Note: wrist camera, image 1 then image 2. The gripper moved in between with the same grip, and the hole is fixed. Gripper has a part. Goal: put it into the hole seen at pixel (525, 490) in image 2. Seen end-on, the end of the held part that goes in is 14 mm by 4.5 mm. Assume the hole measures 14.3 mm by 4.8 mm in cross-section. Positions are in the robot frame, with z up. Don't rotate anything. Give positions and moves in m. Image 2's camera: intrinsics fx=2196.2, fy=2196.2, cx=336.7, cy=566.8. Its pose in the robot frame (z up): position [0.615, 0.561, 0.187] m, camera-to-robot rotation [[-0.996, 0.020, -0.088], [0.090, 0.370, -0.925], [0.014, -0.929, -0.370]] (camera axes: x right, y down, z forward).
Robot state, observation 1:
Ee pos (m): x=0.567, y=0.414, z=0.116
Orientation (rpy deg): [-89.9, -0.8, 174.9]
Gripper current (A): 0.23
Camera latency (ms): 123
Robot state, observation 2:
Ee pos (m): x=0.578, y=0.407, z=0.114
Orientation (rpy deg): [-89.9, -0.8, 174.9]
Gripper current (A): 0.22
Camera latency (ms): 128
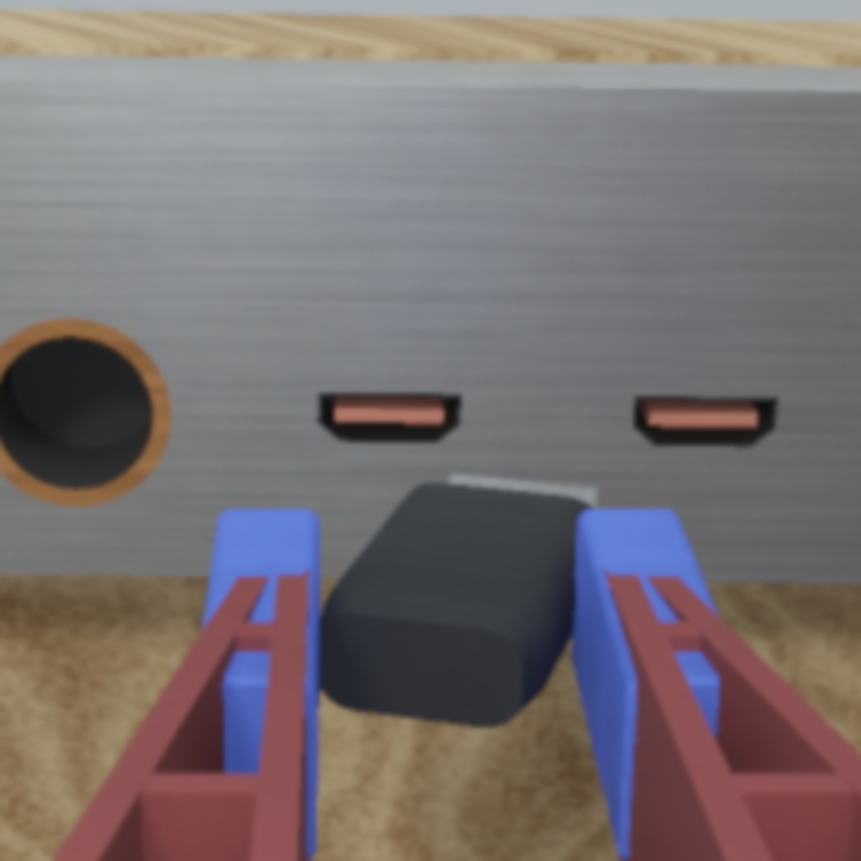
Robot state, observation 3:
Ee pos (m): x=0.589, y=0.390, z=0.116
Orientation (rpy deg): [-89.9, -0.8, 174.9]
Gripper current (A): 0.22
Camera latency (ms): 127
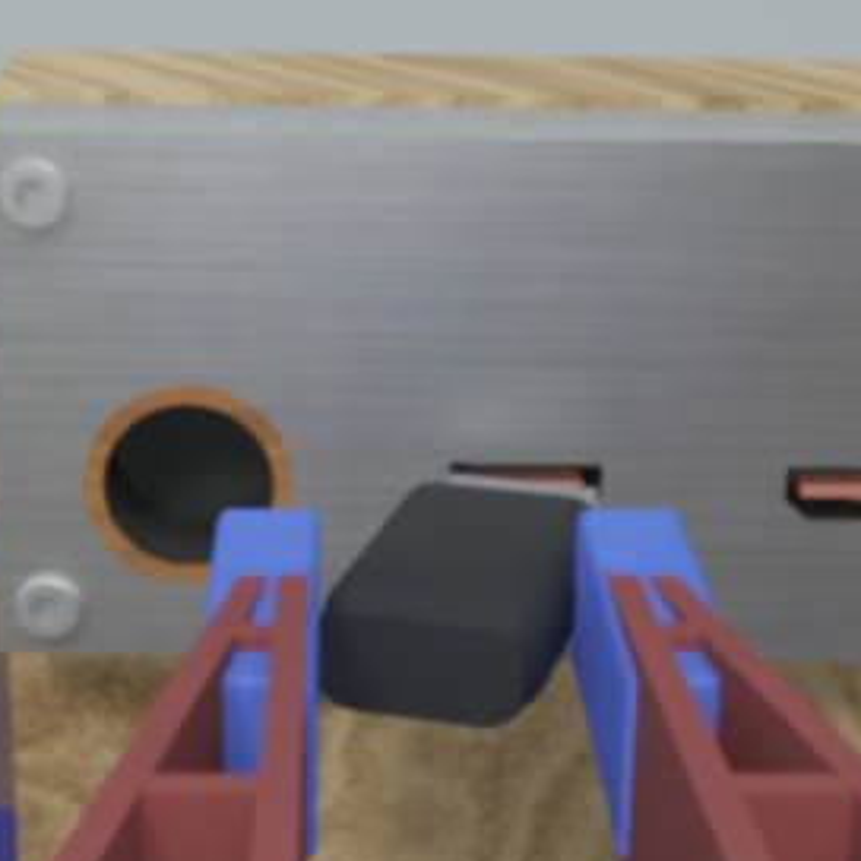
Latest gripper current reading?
0.22 A
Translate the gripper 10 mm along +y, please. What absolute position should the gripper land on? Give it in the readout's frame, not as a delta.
x=0.589, y=0.400, z=0.116
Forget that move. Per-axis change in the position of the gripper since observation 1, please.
x=0.022, y=-0.024, z=0.000
